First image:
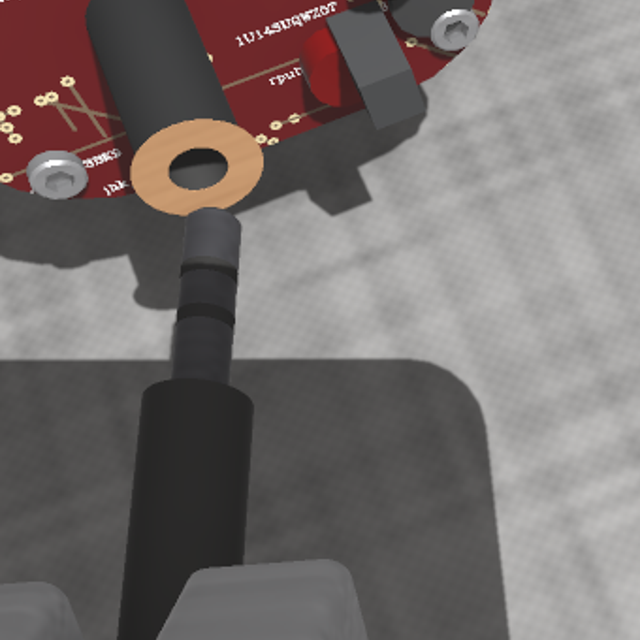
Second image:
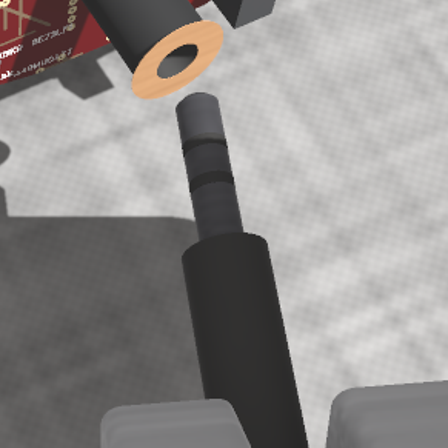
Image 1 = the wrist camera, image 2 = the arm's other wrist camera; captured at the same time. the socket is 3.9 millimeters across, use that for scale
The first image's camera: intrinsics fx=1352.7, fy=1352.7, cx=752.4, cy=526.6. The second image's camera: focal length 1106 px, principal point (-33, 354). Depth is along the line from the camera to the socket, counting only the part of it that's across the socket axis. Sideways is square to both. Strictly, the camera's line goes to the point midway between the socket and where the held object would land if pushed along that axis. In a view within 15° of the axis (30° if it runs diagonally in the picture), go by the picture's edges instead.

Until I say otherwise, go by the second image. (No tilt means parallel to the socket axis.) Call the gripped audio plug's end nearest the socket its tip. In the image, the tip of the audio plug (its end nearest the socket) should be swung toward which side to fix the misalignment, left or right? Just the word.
left
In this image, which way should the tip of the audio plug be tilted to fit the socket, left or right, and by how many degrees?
Left, 20 degrees
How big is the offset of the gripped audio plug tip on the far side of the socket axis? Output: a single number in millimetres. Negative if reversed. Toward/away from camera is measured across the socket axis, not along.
0.5
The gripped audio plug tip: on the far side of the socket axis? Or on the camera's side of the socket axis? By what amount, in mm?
Far side, 0.5 mm
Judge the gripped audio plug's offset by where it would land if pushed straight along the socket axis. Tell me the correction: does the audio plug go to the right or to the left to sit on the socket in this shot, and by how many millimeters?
To the right, 0.6 millimeters
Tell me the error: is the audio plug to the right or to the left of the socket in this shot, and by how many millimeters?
To the left, 0.6 millimeters
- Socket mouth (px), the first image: (198, 168)
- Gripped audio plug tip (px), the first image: (214, 217)
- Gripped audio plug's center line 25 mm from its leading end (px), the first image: (184, 566)
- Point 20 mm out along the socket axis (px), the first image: (291, 399)
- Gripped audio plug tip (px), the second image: (195, 100)
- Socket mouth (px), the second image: (177, 61)
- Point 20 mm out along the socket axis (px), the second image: (312, 250)
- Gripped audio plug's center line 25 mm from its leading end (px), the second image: (249, 386)
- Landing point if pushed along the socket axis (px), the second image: (172, 68)
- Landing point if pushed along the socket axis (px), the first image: (198, 177)
